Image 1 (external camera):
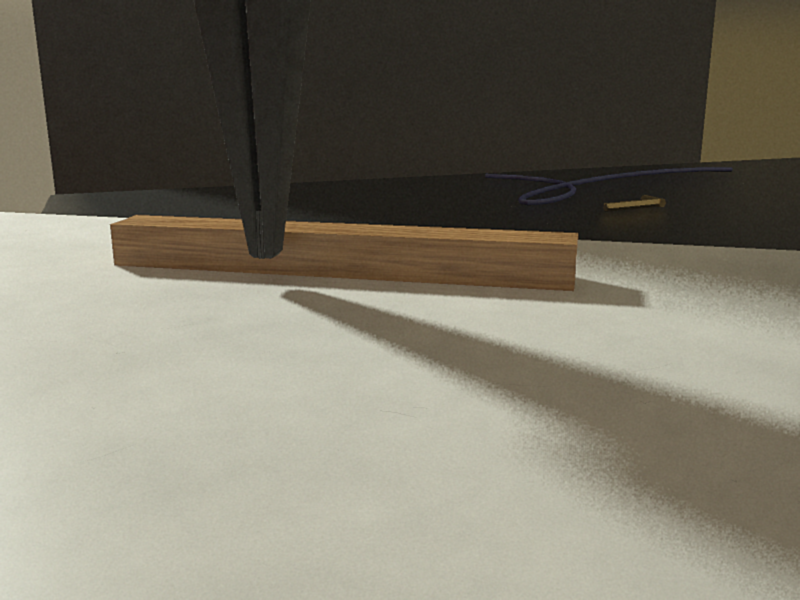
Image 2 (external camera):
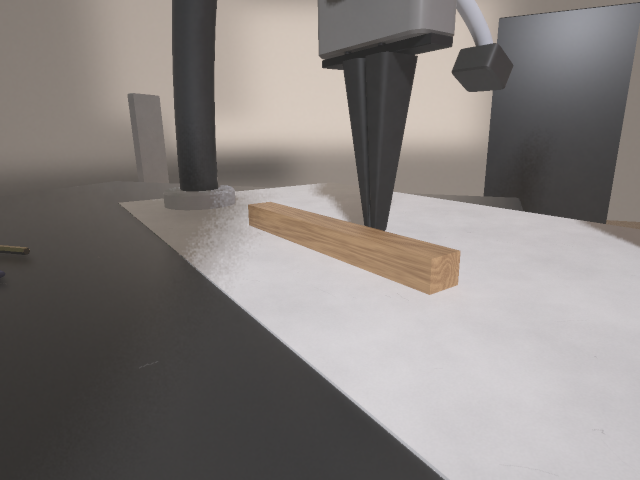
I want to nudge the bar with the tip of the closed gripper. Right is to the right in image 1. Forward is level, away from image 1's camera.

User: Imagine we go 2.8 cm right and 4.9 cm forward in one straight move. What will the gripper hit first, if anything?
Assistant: The bar
